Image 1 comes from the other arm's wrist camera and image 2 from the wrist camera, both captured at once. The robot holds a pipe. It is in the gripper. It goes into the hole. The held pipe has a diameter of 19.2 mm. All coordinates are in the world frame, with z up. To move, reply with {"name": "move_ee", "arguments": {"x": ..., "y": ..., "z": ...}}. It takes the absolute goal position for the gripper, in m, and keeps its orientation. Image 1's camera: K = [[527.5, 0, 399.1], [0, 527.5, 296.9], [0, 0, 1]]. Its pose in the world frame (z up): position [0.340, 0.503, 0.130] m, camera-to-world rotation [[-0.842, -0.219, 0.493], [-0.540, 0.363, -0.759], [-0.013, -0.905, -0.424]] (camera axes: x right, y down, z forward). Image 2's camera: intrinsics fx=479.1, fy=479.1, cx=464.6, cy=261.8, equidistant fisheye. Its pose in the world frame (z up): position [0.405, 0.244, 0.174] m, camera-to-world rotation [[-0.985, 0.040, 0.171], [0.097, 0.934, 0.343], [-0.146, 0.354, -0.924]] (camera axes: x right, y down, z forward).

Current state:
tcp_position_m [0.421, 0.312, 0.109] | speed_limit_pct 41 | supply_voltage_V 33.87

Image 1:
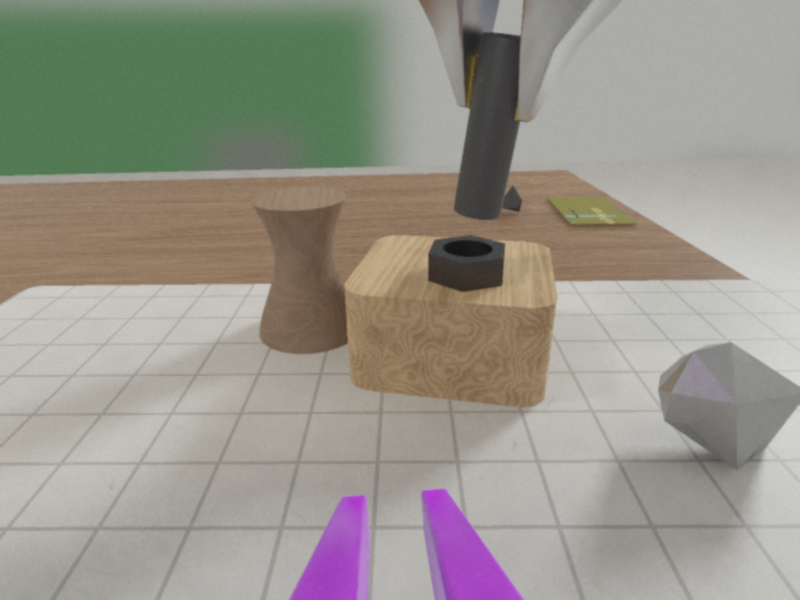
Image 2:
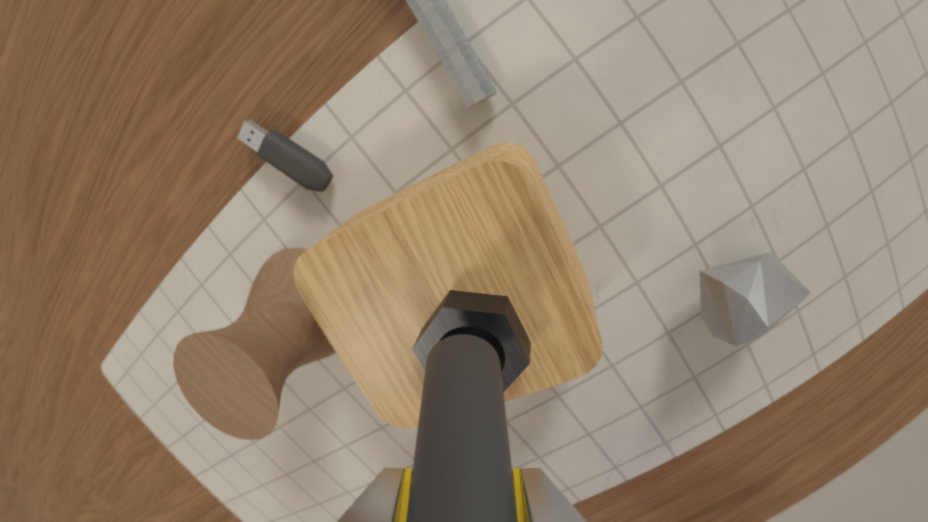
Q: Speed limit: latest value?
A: 41%
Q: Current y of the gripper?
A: 0.312 m
